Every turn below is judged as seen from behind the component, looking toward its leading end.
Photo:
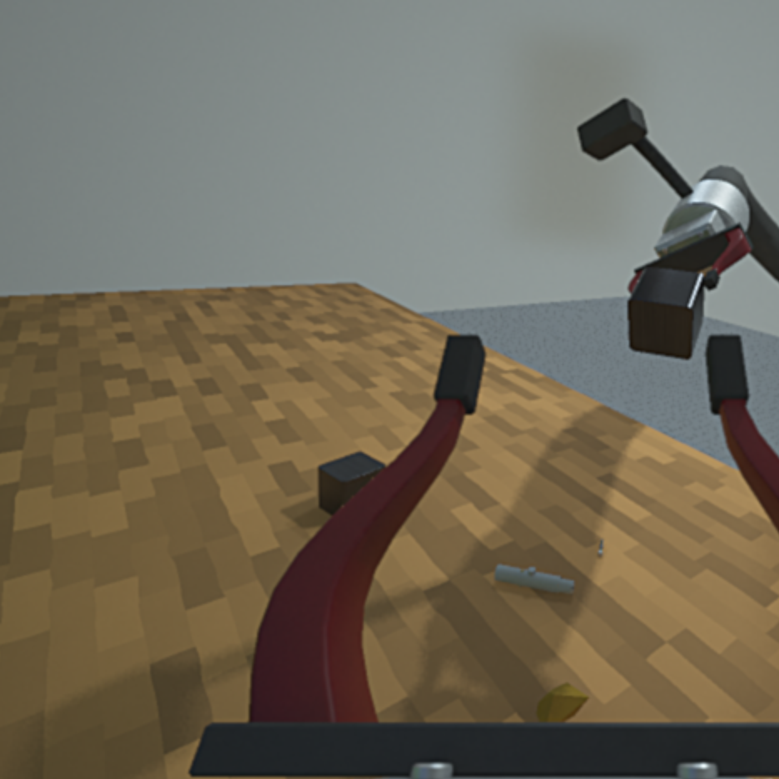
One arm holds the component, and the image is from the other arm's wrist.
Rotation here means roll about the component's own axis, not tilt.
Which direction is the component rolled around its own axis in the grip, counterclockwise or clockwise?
counterclockwise

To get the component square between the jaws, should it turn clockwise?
yes
